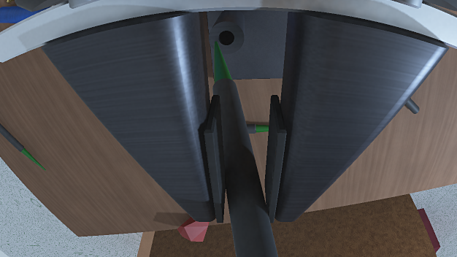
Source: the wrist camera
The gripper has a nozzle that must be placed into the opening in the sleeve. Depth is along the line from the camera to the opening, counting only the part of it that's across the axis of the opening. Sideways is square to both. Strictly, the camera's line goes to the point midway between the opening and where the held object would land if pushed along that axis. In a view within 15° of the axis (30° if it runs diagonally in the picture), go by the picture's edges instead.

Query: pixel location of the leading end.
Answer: (215, 42)
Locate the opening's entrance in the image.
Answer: (226, 38)
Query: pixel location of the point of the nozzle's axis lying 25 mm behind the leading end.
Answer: (219, 64)
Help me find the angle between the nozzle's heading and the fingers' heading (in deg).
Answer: 98°
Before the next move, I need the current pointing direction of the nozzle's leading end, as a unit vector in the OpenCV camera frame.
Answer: [-0.16, -0.81, 0.57]
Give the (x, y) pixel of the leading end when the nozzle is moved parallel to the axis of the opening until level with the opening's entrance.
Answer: (216, 41)
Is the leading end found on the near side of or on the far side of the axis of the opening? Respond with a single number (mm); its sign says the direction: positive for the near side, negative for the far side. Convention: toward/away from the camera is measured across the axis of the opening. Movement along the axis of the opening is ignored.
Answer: -3.4
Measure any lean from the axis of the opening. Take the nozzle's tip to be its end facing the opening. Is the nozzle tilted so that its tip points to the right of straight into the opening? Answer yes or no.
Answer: no
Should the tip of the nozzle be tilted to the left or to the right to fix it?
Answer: The tip should be tilted to the right.
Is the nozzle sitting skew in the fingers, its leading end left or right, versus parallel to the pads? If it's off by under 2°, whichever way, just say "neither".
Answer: Left
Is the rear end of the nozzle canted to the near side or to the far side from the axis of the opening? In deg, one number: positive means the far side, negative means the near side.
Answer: 5
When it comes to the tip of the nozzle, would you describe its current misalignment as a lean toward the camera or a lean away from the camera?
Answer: Toward
